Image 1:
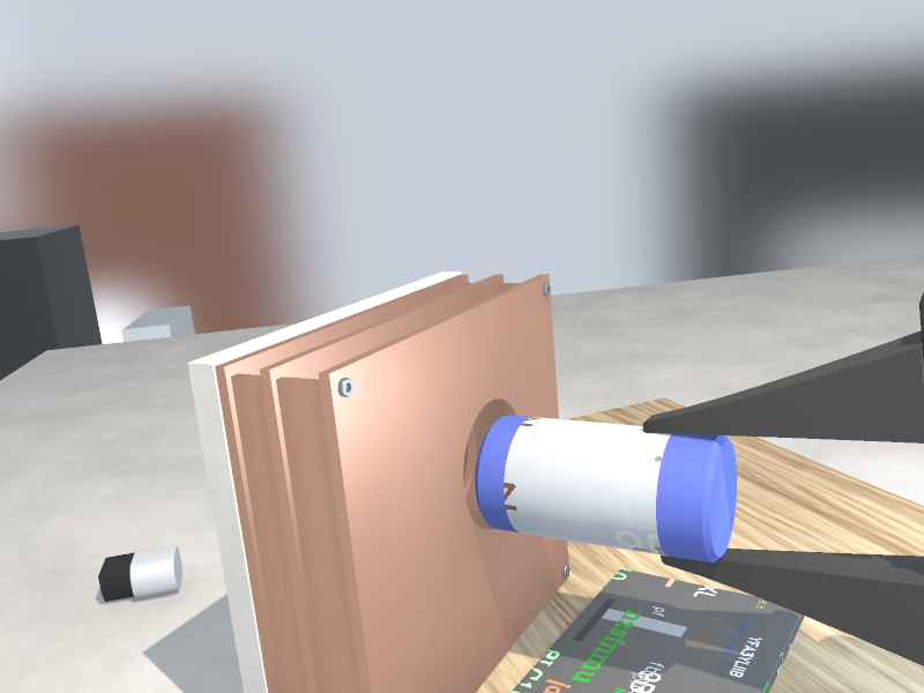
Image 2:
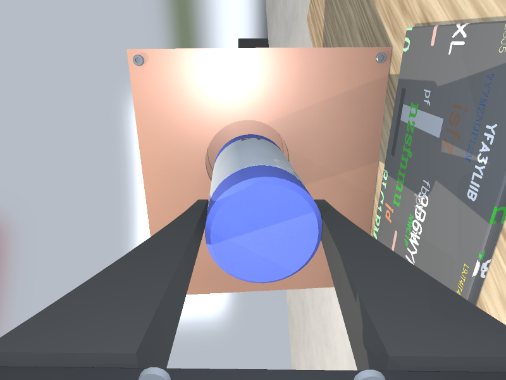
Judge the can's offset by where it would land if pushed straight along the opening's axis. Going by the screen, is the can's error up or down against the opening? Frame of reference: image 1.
The error is down on the screen.
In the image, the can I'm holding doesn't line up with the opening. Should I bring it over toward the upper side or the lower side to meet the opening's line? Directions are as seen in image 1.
upper
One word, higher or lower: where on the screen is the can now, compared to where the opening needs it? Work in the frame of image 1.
lower
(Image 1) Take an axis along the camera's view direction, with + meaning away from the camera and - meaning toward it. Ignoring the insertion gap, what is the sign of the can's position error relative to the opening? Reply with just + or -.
-
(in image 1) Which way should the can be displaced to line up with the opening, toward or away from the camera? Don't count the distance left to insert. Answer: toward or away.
away
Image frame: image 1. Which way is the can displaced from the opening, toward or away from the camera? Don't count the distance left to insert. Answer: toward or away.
toward
